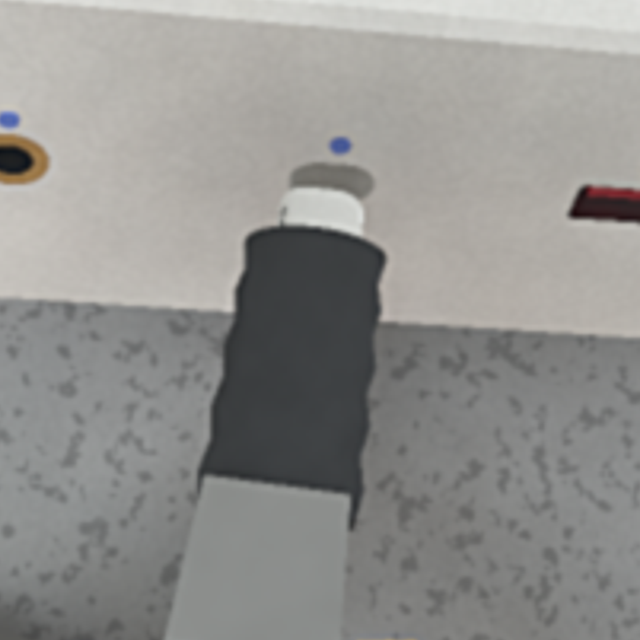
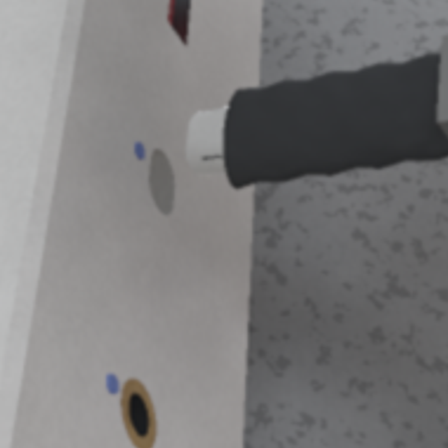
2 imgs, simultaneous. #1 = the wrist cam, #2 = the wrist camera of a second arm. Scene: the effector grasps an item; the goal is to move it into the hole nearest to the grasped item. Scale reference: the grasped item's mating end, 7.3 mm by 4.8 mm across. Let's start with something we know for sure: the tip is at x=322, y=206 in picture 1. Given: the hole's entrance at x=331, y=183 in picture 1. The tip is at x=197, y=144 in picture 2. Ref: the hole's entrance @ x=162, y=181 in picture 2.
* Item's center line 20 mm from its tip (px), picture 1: x=292, y=402
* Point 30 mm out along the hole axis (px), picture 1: x=343, y=473
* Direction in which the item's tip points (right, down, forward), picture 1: [0.13, -0.68, 0.72]
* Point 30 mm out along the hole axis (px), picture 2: x=413, y=115
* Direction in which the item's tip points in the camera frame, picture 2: [-0.78, 0.22, 0.59]
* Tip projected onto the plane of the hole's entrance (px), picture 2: x=134, y=162
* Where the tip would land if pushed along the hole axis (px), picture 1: x=319, y=138
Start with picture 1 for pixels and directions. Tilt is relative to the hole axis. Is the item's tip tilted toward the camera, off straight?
No.
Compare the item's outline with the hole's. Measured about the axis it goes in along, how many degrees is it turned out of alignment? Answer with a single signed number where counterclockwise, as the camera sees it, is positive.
+5.7 degrees
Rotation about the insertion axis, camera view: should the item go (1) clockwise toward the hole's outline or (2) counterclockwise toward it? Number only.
1
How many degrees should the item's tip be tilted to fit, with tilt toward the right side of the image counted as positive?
-8.1°
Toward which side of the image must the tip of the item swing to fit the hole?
Left
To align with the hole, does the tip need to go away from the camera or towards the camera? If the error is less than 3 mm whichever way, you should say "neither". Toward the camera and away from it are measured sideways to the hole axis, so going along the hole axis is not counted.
Away
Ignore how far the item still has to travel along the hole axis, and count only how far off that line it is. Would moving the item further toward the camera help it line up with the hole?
No
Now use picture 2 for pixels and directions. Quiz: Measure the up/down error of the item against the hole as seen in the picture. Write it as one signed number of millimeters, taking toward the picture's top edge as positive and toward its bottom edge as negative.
+2.9 mm
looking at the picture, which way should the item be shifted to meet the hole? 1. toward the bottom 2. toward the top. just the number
1
